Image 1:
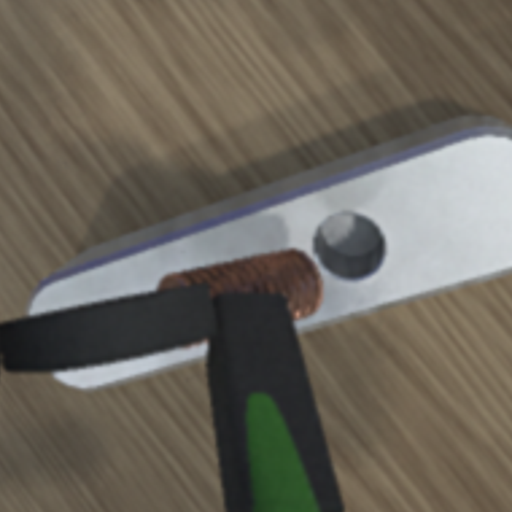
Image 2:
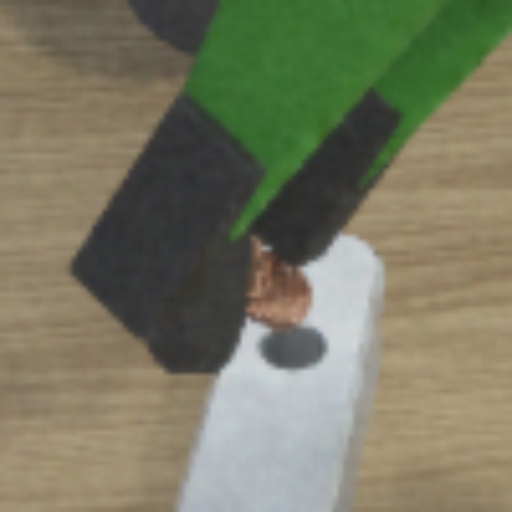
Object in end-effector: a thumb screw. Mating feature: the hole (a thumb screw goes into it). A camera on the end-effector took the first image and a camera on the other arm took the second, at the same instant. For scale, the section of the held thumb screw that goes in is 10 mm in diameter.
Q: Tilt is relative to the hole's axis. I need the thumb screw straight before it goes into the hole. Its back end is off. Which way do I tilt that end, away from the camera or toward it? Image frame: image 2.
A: Away from the camera.
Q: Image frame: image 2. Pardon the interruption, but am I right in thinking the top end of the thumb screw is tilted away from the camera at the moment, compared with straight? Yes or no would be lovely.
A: No
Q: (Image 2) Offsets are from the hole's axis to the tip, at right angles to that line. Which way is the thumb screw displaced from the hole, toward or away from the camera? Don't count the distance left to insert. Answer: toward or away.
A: toward
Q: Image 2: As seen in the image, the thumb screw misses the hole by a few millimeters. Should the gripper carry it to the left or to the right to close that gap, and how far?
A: To the right, 2 mm
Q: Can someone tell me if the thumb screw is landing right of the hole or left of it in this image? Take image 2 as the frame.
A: It's landing left of it.
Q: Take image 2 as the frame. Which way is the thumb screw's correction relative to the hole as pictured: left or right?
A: Right
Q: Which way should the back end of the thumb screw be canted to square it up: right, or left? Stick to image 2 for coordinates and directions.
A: It should be canted right.
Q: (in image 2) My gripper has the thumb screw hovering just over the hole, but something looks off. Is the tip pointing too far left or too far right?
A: Too far right.
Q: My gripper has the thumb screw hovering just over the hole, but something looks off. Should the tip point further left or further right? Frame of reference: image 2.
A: Further left.
